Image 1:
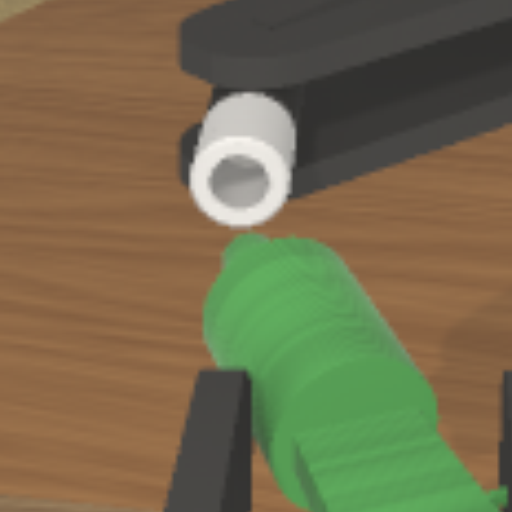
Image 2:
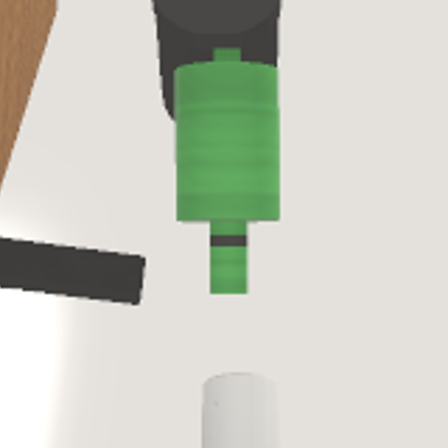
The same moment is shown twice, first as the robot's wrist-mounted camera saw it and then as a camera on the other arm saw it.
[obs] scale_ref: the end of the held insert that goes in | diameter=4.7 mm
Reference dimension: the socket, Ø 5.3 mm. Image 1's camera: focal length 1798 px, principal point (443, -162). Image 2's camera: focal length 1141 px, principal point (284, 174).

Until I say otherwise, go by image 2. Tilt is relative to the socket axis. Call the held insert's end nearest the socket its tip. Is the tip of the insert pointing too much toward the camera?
No
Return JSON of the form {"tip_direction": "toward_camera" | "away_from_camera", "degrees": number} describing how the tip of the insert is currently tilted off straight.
{"tip_direction": "away_from_camera", "degrees": 21}
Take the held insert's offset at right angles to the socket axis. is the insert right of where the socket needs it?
no
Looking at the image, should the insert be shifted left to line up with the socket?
No
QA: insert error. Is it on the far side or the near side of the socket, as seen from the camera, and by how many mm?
Near side, 1.6 mm
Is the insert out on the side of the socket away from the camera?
No
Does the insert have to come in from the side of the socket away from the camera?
No
